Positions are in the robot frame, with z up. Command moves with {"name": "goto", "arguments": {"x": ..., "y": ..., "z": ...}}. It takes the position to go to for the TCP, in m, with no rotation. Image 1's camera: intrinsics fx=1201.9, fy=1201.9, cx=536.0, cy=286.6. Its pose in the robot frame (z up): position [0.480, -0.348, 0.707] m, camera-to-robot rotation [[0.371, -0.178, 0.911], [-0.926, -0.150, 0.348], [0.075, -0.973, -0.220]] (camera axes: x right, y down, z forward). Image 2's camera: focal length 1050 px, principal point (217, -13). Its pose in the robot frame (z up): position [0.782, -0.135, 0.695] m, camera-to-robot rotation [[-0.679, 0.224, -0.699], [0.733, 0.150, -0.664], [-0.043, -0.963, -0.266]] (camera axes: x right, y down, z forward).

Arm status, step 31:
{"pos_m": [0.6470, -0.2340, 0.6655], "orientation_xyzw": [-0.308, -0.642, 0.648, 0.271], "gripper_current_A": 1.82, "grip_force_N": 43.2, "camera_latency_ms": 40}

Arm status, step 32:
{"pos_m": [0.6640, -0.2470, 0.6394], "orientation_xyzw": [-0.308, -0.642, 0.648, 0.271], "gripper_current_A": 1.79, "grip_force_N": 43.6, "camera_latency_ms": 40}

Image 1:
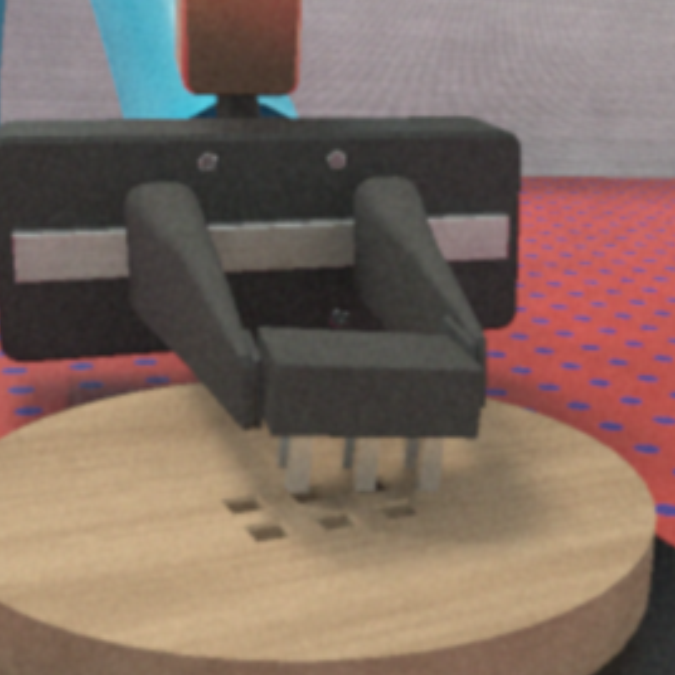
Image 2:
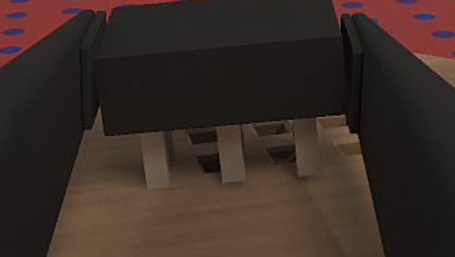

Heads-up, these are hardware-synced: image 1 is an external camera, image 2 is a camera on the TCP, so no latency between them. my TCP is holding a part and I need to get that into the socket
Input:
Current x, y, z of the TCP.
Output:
[0.6640, -0.2470, 0.6394]

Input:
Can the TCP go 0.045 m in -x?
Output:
{"name": "goto", "arguments": {"x": 0.6190, "y": -0.2470, "z": 0.6394}}
